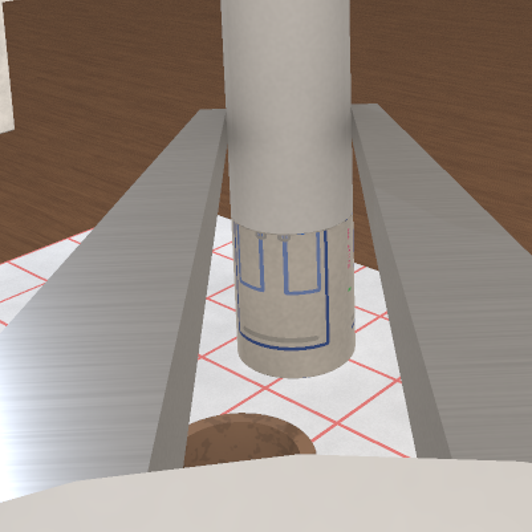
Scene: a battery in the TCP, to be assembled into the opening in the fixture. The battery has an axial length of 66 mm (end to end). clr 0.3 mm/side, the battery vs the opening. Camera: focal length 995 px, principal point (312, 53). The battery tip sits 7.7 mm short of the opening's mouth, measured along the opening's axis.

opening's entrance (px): (234, 461)
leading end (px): (296, 348)
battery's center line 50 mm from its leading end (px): (286, 33)
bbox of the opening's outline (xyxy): [166, 422, 300, 506]
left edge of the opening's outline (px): (167, 465)
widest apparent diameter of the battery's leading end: 117 px
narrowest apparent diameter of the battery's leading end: 61 px
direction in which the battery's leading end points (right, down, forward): [0.03, 0.97, 0.23]
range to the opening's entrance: 15.2 cm
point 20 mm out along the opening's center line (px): (227, 332)
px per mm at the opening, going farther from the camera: 4.5
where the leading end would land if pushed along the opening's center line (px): (298, 392)
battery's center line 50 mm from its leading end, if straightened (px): (286, 33)
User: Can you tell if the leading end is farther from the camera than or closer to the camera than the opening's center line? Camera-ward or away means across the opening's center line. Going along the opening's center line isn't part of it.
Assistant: farther
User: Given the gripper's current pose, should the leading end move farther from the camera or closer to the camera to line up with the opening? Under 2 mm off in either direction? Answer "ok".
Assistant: closer
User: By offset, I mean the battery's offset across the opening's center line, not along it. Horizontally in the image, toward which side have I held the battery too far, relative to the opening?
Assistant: The right.
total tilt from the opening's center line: 0°
